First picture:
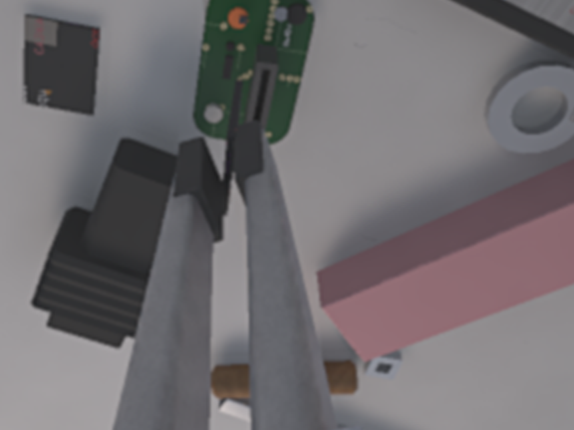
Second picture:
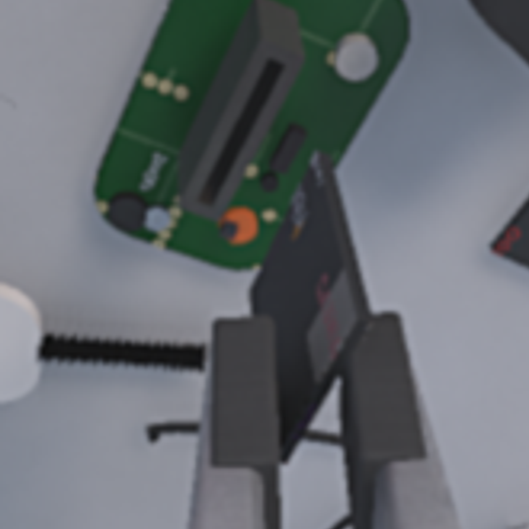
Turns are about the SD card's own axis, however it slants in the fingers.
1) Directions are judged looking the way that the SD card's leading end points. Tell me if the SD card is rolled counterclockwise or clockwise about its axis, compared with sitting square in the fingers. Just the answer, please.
Clockwise
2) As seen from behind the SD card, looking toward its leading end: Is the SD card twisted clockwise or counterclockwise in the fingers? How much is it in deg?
Clockwise, 23°
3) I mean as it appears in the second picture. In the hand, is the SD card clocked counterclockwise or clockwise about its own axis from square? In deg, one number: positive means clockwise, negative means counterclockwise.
23
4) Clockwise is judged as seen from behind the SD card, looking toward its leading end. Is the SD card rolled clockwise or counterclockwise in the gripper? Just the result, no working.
Clockwise
